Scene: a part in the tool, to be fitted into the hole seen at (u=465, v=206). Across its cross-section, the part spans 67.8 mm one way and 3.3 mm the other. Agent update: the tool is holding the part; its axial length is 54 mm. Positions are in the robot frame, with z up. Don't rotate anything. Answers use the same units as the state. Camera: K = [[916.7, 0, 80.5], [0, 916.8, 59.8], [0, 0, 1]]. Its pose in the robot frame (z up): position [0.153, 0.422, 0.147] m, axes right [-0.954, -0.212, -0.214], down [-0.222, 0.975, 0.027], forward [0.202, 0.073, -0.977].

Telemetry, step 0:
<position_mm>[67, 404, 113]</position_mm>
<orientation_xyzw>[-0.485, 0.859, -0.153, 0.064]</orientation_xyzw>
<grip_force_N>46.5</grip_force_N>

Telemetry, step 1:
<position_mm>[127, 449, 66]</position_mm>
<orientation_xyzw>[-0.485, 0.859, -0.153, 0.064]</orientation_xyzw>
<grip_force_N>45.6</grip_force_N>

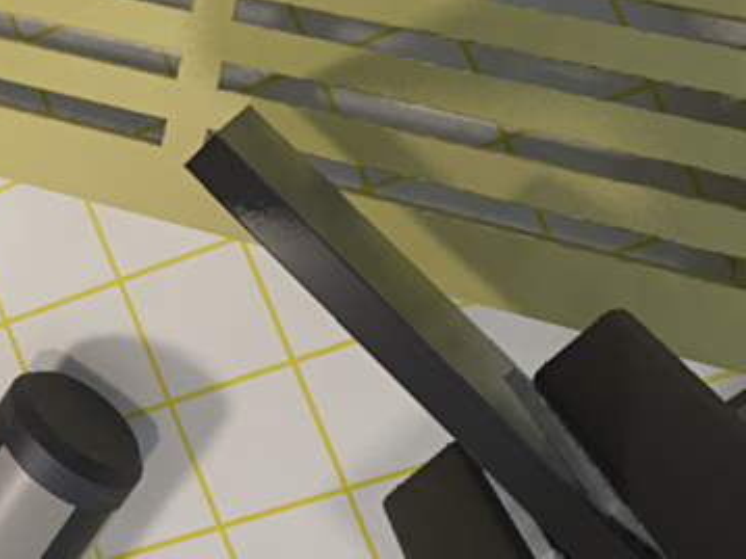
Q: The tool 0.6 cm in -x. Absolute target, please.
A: [121, 449, 66]
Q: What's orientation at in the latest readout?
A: [-0.485, 0.859, -0.153, 0.064]
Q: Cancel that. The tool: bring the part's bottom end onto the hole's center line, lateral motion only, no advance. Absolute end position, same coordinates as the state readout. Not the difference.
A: [126, 437, 66]
